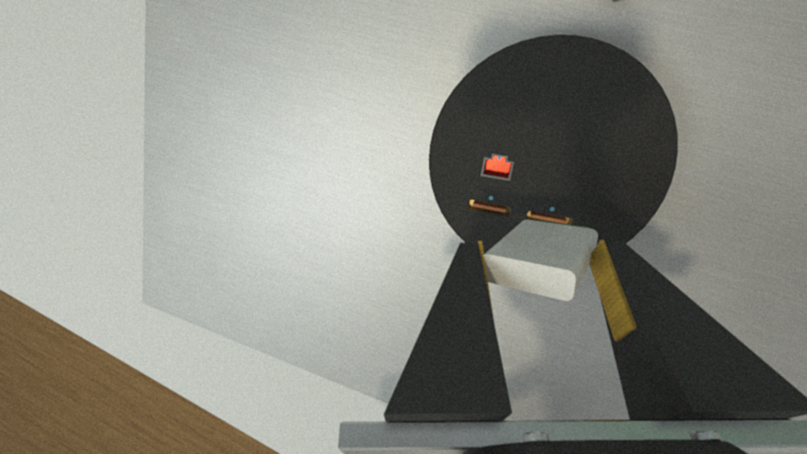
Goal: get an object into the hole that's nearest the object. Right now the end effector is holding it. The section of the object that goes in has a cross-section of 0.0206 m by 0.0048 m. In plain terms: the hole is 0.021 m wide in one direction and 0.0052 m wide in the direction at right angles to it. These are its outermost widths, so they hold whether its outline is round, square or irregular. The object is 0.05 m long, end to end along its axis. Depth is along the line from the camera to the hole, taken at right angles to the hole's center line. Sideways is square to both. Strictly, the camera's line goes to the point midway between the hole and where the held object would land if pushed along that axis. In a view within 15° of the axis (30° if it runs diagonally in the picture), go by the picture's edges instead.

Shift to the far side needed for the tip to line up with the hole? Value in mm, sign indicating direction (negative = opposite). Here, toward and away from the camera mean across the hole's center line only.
+5

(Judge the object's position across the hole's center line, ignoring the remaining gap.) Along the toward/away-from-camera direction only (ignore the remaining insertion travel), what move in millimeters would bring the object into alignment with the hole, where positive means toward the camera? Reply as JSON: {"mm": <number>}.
{"mm": -5}

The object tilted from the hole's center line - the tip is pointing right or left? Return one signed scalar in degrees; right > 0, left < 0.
+18

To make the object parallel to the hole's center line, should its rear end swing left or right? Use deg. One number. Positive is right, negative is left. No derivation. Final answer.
+18

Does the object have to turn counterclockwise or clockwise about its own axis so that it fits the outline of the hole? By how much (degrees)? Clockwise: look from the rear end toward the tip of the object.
8° clockwise

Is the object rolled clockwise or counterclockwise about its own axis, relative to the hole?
counterclockwise

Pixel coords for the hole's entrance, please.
(549, 219)

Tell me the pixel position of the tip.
(562, 229)

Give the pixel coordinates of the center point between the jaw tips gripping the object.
(536, 249)

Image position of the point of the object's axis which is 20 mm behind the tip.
(549, 244)

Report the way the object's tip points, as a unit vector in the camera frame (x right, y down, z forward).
[0.55, -0.27, 0.79]

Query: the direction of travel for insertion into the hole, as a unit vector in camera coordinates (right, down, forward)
[0.25, -0.28, 0.93]

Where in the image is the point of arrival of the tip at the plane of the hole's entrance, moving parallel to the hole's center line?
(552, 208)

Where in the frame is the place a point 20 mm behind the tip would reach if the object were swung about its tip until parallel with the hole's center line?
(570, 245)
